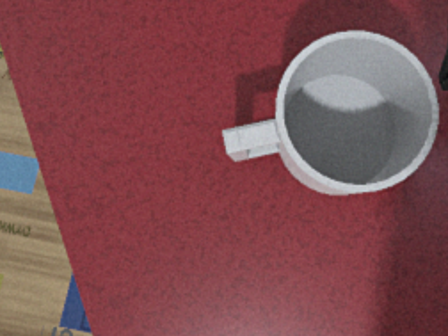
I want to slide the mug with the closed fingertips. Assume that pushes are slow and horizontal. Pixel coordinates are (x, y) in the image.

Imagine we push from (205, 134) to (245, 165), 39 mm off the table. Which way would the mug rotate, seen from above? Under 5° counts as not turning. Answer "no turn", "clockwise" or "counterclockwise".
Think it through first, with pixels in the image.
In the image, it goes mostly right.
The center of mass is at (334, 125).
The push's line passes below the center of mass.
Pushing right, below the center of mass, turns it counterclockwise.
Answer: counterclockwise
